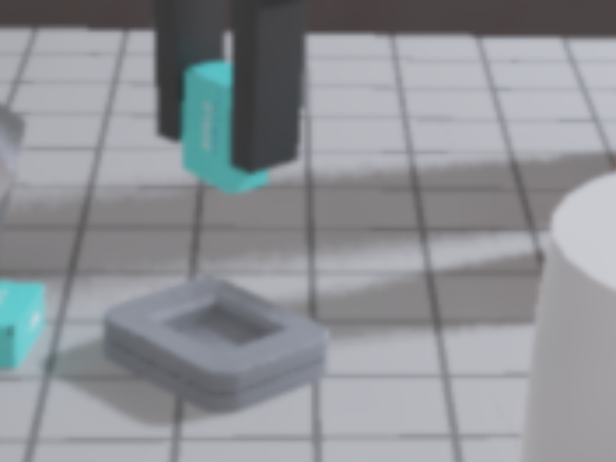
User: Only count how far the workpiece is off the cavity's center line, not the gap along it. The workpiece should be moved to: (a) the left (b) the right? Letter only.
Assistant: a

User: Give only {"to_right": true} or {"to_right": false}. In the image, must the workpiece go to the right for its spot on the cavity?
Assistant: {"to_right": false}

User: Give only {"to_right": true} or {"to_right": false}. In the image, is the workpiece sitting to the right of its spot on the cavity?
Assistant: {"to_right": true}
